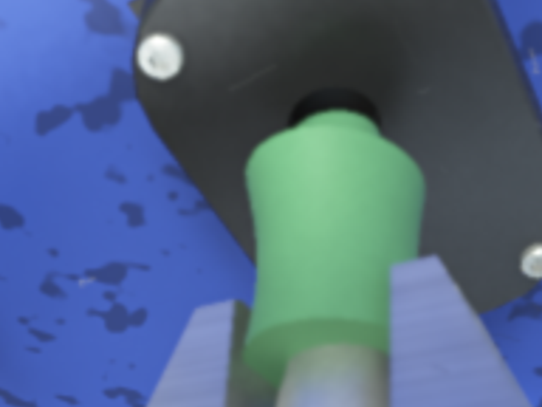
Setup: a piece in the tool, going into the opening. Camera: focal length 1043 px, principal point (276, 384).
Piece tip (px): (335, 138)
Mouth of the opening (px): (334, 128)
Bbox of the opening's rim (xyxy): [287, 87, 381, 167]
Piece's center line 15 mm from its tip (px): (338, 282)
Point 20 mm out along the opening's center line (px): (339, 267)
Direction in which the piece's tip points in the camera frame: [0.00, -0.92, 0.38]
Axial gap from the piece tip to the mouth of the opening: 4.7 mm
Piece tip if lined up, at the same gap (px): (335, 157)
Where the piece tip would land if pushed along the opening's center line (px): (334, 108)
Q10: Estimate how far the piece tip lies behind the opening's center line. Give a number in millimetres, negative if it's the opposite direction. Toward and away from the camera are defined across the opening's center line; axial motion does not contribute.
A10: -2.2
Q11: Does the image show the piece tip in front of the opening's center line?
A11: Yes
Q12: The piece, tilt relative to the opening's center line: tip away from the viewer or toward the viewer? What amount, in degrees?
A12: 19 degrees toward
